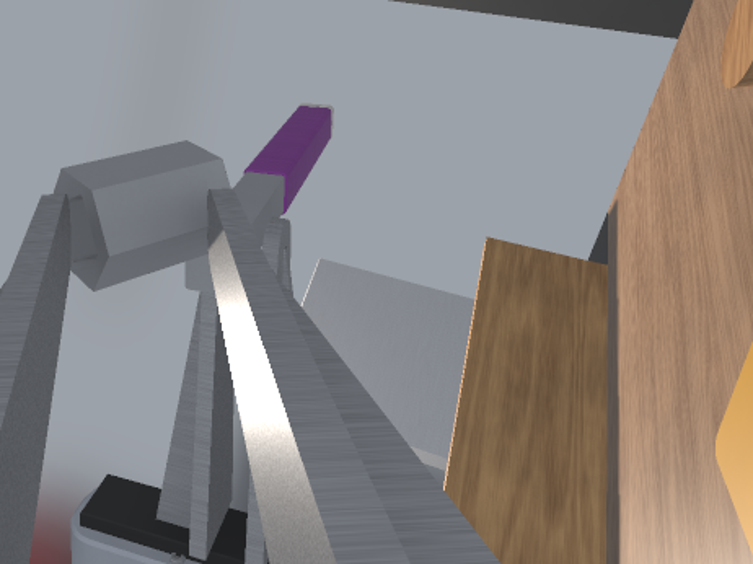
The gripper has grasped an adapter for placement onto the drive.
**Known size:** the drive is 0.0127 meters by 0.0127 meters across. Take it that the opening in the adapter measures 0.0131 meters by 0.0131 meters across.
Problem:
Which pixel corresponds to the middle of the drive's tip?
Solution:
[208, 270]
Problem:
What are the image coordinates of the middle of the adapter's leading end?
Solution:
[203, 194]
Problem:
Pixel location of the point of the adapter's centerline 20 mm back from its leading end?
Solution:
[128, 215]
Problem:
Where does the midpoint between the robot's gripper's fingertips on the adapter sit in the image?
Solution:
[138, 218]
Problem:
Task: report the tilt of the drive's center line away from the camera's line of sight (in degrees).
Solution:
33
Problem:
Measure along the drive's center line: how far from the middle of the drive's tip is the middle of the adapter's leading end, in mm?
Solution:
9.1 mm
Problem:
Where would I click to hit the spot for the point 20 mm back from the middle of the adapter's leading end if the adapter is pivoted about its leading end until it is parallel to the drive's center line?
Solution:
[171, 229]
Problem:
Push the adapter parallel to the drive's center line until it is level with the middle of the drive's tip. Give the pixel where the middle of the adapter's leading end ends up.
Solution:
[215, 181]
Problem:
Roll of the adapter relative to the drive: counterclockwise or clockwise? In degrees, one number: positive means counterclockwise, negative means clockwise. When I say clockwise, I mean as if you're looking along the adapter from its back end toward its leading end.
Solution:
26
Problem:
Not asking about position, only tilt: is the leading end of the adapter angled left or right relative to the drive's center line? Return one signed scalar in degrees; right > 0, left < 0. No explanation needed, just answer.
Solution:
34
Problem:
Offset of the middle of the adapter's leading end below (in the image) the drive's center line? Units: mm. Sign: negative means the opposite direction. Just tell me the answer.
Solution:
-23.9
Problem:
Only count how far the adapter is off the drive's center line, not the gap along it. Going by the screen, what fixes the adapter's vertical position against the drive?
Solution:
Bring it lower
